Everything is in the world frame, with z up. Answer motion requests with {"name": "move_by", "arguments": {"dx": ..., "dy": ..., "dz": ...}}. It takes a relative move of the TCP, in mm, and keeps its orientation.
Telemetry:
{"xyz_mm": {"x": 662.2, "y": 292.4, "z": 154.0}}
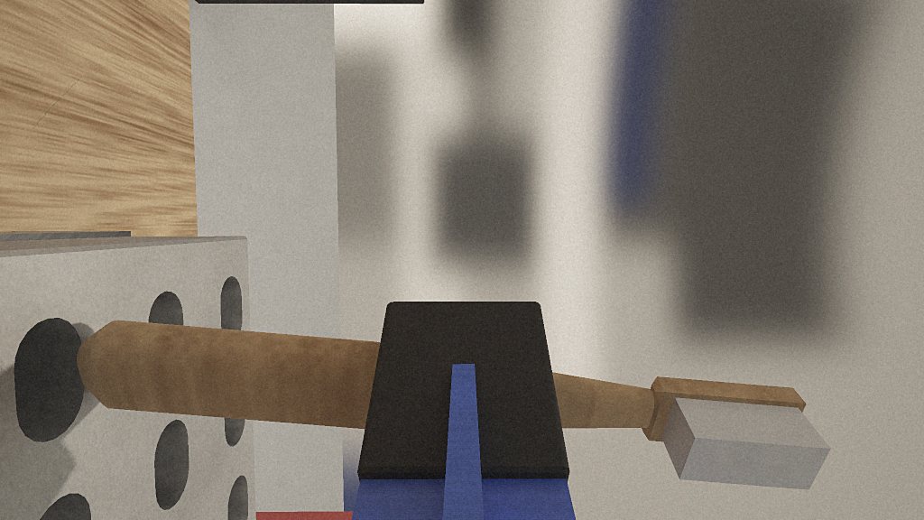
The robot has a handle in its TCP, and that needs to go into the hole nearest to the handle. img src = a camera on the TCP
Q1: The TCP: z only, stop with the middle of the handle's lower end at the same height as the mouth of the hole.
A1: {"name": "move_by", "arguments": {"dx": 0.0, "dy": 0.0, "dz": -0.6}}
